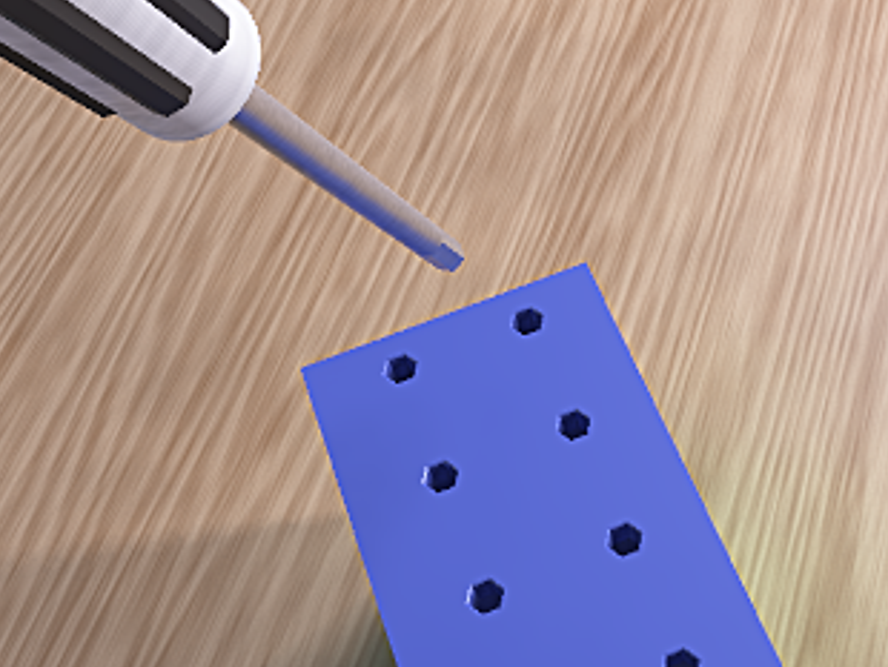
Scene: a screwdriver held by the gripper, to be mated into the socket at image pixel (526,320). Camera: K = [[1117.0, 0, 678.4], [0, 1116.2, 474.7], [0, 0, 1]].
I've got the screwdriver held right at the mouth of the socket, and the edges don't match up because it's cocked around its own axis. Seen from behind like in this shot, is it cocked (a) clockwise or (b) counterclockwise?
b
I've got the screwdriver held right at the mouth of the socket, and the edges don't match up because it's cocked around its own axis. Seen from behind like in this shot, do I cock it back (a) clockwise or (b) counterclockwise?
a
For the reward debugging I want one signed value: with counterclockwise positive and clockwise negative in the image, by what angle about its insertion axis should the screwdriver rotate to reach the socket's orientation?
-22°
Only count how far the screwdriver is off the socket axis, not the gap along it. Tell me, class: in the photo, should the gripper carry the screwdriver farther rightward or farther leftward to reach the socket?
It should carry it farther rightward.
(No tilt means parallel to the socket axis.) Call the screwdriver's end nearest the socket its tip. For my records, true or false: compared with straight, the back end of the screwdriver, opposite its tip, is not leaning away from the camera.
True
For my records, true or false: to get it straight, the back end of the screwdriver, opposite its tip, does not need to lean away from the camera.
False
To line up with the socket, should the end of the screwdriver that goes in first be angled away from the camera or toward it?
toward
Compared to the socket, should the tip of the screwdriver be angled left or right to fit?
Left.
